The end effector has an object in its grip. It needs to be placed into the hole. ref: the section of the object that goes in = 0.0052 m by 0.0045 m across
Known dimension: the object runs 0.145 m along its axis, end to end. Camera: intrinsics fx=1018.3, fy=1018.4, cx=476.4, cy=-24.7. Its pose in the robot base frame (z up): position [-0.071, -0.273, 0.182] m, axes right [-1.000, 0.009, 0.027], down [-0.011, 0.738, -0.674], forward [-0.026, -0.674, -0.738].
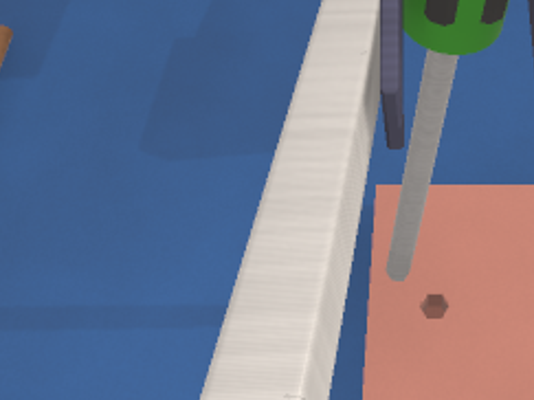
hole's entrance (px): (434, 305)
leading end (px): (397, 271)
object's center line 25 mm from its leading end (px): (411, 207)
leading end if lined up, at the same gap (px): (433, 287)
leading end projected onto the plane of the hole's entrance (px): (398, 290)

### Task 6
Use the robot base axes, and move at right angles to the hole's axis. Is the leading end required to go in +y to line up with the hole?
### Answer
yes

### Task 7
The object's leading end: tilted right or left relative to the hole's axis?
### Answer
left

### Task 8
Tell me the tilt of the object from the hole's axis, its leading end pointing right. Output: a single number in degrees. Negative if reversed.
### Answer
-8

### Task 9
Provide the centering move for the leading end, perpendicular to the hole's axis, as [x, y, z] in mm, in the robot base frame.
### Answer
[-7.8, 3.5, 0.0]

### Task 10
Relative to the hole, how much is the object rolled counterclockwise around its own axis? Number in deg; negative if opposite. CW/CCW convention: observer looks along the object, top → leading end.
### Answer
3

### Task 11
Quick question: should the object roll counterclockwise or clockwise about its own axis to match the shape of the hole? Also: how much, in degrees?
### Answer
3 degrees clockwise

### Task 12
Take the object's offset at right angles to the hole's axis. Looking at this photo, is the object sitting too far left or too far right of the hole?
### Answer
It's sitting too far left.

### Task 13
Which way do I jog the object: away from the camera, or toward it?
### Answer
toward

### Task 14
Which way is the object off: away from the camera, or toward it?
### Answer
away

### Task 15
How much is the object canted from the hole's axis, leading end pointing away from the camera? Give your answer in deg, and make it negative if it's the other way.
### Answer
-3

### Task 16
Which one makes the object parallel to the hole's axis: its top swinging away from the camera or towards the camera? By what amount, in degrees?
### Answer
3 degrees towards

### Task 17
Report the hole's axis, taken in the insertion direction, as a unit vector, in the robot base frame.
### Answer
[0.00, 0.00, -1.00]

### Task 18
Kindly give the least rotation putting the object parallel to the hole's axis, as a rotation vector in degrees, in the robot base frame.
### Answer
[-3, 8, 0]
